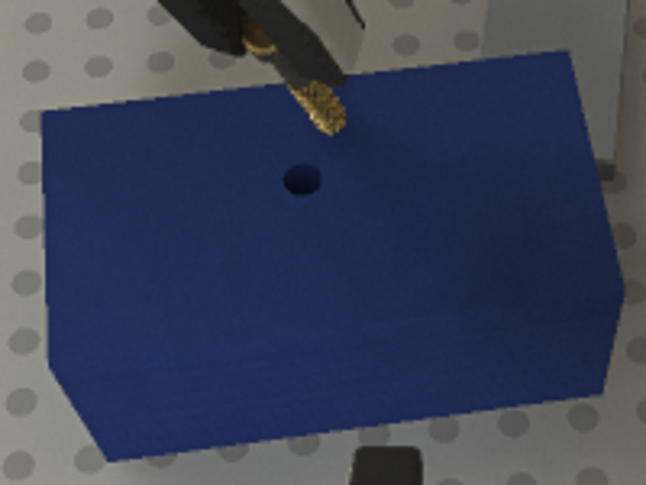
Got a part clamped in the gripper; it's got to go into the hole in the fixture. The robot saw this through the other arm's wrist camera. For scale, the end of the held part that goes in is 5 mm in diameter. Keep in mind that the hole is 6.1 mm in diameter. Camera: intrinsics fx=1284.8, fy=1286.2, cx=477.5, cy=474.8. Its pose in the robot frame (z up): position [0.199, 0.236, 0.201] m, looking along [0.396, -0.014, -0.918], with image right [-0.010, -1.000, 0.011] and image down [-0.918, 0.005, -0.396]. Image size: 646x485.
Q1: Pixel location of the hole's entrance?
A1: (302, 179)
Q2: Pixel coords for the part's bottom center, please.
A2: (331, 119)
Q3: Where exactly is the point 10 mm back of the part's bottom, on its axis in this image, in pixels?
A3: (312, 92)
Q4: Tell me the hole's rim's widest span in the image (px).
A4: 39 px
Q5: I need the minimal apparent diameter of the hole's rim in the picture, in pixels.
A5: 32 px
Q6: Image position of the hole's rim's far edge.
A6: (300, 163)
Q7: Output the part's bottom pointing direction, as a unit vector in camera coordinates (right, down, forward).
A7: [0.19, 0.15, 0.97]
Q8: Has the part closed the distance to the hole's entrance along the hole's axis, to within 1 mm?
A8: Yes
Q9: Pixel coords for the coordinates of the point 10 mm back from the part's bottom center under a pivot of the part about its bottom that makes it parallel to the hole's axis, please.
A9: (325, 77)
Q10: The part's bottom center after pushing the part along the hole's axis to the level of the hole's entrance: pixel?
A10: (332, 123)
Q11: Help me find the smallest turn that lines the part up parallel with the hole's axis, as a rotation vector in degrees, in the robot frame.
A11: [12, 14, 0]
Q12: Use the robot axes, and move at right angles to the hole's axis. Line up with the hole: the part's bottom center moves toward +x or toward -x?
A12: -x
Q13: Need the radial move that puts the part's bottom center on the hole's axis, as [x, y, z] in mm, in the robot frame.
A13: [-10.9, 4.2, 0.0]
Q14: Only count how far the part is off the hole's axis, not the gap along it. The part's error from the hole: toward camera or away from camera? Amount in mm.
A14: Away from camera, 10.0 mm.
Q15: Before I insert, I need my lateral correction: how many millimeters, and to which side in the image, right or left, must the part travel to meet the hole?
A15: 6.0 mm, left
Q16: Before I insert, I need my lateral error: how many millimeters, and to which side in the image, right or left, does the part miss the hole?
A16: 6.0 mm, right
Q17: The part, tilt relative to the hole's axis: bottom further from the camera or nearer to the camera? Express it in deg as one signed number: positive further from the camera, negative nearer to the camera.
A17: 12
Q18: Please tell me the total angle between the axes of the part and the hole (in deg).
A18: 18°
